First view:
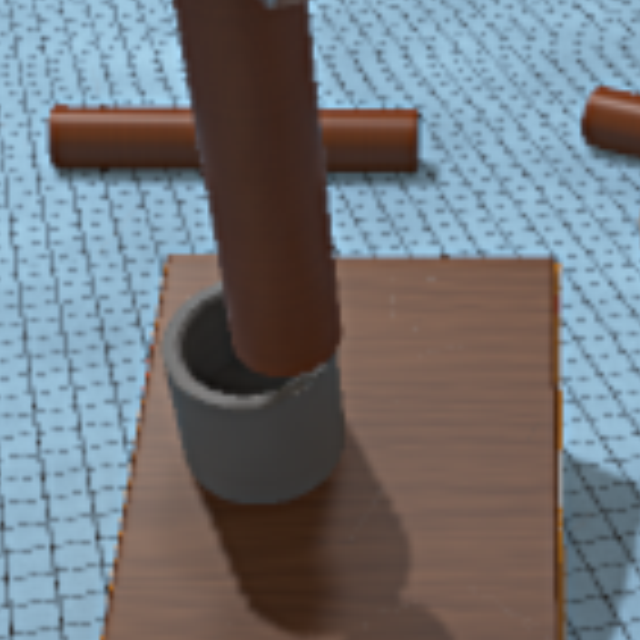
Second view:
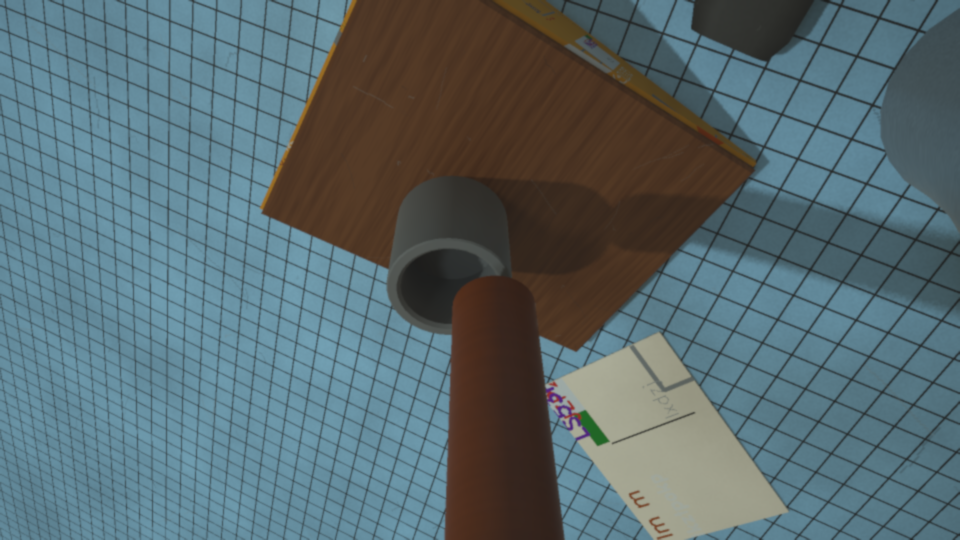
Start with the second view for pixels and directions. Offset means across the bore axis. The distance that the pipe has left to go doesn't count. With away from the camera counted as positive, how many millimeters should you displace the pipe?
3.8 mm

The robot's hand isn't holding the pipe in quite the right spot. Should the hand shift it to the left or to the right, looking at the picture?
It should shift it to the left.

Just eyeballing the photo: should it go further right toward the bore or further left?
It should go further left.
